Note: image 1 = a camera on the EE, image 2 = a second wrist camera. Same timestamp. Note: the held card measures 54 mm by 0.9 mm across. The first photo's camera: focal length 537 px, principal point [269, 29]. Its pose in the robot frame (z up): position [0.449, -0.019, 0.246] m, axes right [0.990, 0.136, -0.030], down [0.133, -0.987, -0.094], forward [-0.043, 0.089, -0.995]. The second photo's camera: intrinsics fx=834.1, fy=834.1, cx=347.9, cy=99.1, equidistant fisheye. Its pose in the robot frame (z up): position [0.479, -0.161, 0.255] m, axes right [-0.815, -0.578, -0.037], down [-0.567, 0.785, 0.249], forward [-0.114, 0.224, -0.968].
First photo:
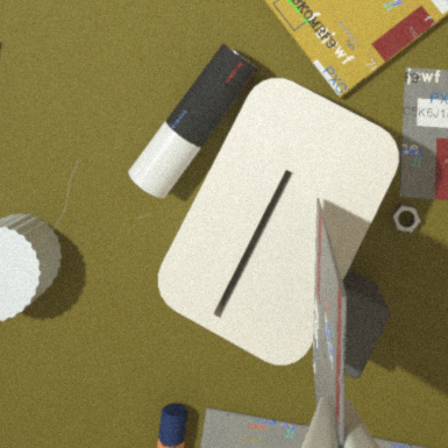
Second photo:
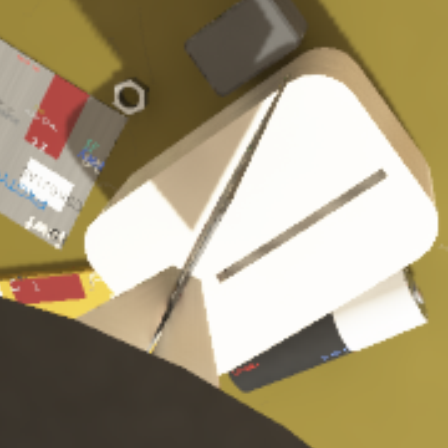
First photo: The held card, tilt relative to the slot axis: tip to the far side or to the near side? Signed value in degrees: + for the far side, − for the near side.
0

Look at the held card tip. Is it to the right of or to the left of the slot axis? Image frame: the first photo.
Right

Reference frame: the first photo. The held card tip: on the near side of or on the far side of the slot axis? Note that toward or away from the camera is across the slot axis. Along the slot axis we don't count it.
Far side

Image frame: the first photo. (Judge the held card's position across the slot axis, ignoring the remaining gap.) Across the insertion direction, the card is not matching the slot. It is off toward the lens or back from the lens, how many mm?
Back from the lens, 10.2 mm.

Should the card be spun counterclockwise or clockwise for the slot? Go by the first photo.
Clockwise

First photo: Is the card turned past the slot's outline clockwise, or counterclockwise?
counterclockwise
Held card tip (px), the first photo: [315, 278]
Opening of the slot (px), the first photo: [253, 242]
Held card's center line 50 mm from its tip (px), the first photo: [326, 351]
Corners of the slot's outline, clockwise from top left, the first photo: [286, 169], [293, 173], [220, 318], [212, 314]
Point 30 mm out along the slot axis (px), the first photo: [247, 273]
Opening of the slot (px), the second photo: [298, 228]
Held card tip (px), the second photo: [240, 163]
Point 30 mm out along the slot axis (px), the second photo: [286, 278]
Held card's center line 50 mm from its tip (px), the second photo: [200, 242]
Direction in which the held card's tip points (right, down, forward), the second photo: [0.04, -0.25, 0.97]
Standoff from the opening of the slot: 3.6 mm
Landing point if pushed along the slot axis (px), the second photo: [242, 158]
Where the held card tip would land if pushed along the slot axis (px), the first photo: [315, 274]
